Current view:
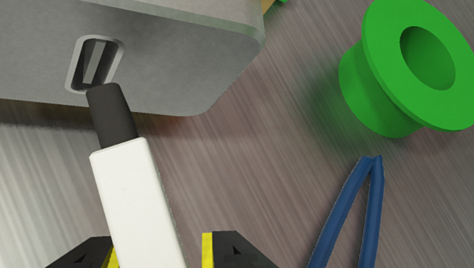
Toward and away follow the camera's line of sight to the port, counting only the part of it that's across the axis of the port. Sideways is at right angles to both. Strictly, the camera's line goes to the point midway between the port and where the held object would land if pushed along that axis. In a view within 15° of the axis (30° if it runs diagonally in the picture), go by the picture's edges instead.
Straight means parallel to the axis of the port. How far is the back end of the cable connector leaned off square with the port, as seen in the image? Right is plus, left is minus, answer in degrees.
17°

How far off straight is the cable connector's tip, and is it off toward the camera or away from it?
3°, toward the camera

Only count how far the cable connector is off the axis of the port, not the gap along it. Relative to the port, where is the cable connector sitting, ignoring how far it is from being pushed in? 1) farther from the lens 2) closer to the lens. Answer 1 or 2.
2

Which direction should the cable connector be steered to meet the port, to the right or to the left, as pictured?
It should be steered to the left.

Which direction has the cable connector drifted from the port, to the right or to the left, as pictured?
It has drifted to the right.

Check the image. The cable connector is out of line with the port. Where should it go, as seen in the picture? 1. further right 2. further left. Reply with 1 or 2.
2

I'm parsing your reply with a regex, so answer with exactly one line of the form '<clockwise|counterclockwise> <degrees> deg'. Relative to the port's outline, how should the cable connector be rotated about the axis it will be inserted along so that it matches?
clockwise 21 deg
